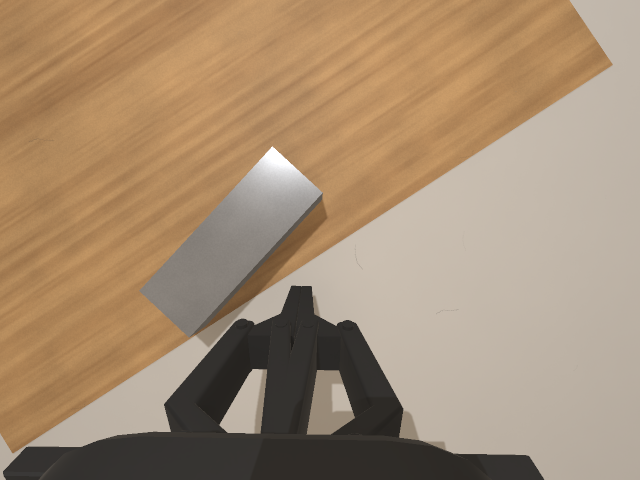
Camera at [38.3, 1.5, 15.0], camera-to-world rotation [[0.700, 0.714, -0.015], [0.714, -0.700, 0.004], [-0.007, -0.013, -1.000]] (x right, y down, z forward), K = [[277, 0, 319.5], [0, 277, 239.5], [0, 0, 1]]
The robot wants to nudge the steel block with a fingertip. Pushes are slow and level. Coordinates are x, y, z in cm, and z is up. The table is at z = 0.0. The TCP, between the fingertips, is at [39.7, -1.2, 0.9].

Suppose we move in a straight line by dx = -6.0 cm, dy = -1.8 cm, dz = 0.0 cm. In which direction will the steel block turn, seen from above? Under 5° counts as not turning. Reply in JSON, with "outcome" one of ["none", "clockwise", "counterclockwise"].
{"outcome": "clockwise"}

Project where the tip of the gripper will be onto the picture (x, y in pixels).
[193, 239]
